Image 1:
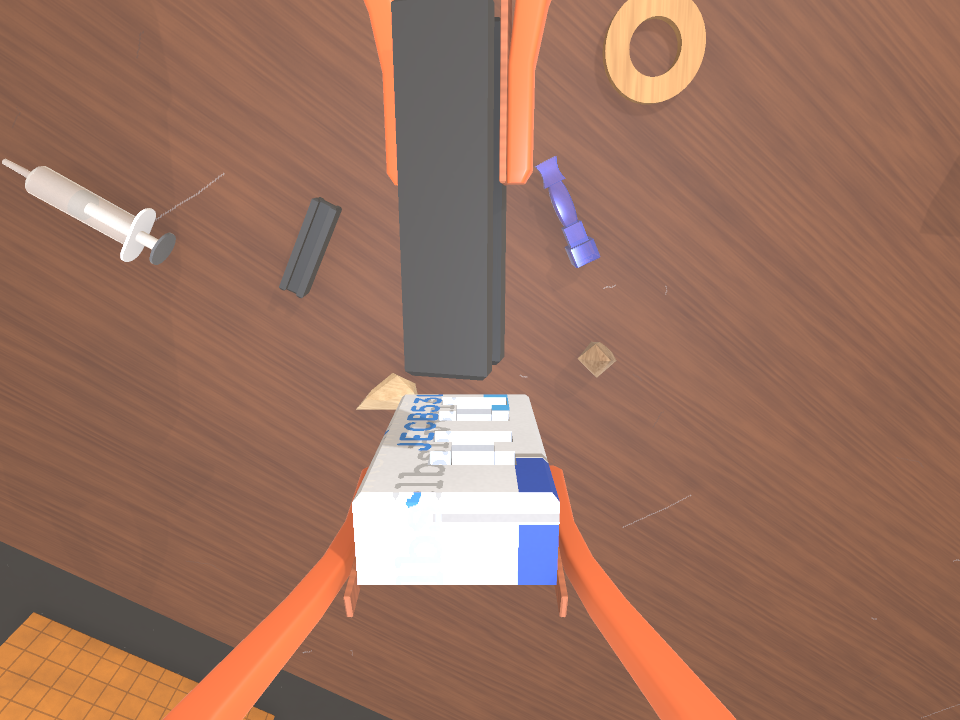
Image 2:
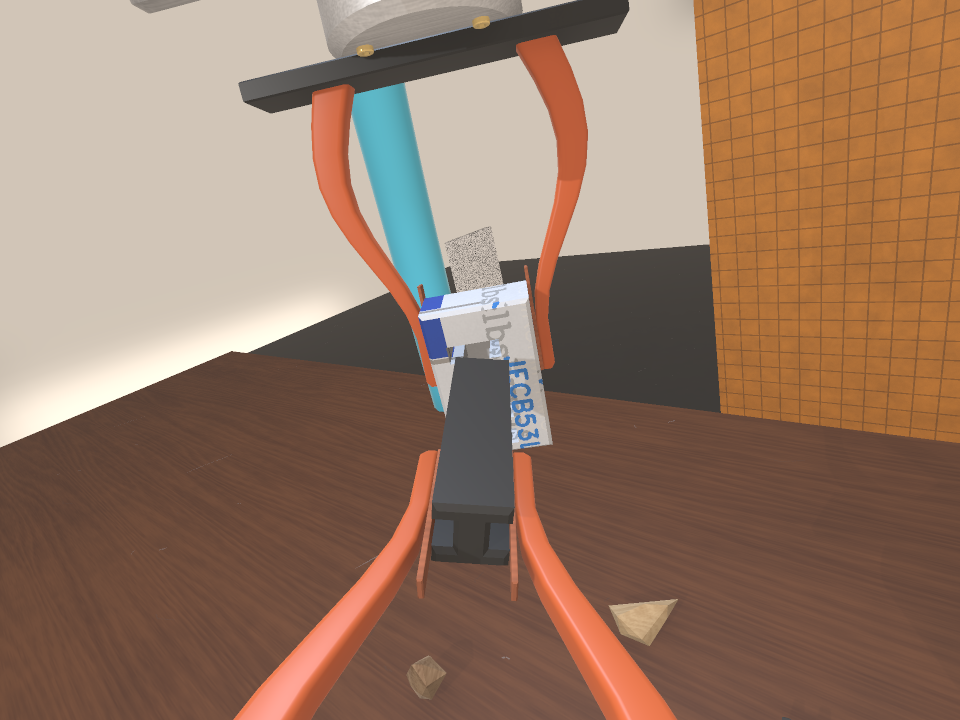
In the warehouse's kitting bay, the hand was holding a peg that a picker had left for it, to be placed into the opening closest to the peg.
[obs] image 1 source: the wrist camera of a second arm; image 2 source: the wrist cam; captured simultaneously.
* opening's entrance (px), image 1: [472, 446]
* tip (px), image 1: [457, 368]
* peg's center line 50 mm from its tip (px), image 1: [454, 78]
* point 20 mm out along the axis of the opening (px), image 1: [472, 353]
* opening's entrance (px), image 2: [477, 366]
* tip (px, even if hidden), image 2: [480, 379]
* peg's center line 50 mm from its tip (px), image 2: [473, 501]
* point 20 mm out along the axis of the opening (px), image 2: [474, 398]
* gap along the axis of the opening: 18 mm
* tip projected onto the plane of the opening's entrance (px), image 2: [482, 351]
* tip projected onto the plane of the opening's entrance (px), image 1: [458, 457]

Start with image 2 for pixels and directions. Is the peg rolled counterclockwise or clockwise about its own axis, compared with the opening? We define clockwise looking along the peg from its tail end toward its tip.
clockwise

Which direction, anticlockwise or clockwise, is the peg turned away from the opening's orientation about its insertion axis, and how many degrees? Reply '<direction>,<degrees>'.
clockwise,14

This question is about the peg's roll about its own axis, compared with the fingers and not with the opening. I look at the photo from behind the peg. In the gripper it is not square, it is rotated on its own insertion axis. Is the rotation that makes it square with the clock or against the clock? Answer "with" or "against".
against

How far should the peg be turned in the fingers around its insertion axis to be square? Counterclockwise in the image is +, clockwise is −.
3°

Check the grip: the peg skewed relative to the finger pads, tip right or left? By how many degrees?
0 degrees

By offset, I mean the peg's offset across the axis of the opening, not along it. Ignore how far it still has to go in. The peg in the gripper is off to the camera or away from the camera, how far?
To the camera, 6 mm.

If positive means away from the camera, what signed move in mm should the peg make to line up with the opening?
+6 mm
